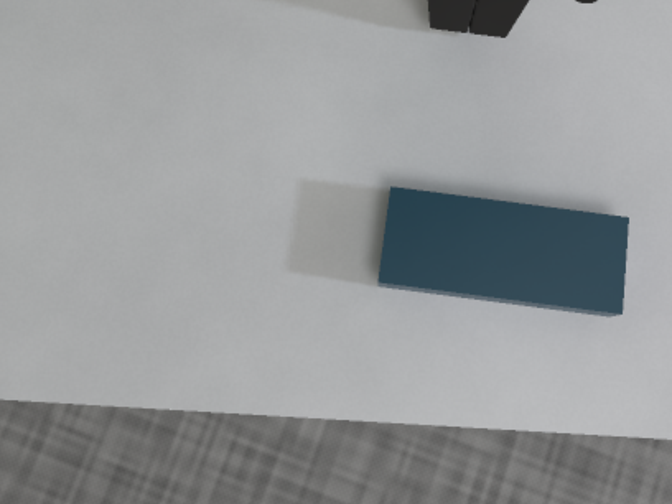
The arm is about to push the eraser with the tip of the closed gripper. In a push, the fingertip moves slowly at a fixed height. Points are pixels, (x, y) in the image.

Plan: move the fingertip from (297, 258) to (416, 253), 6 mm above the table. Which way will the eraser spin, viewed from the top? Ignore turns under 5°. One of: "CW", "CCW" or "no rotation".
no rotation
